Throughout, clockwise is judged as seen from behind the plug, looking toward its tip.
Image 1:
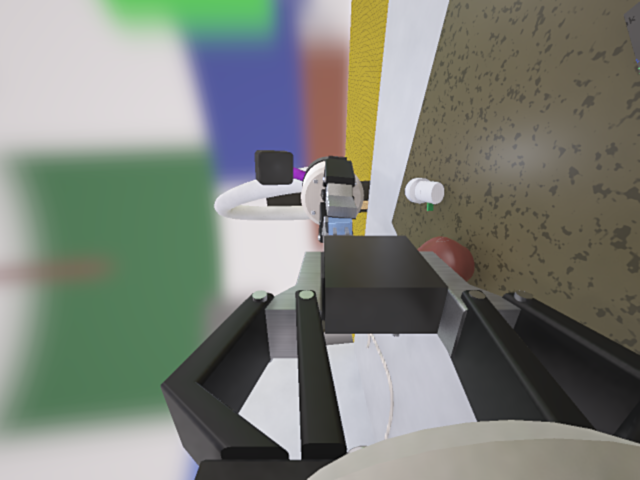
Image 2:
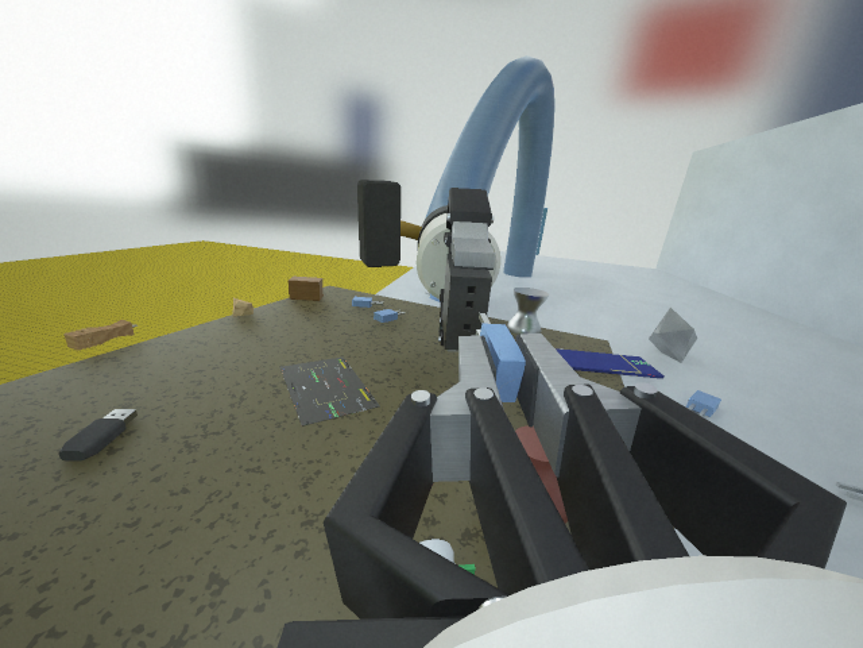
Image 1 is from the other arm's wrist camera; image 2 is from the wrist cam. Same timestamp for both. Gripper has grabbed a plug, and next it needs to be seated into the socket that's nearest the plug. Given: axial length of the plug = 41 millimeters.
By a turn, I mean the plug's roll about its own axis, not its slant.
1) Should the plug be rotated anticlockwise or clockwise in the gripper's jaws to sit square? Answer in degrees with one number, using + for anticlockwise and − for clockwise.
8
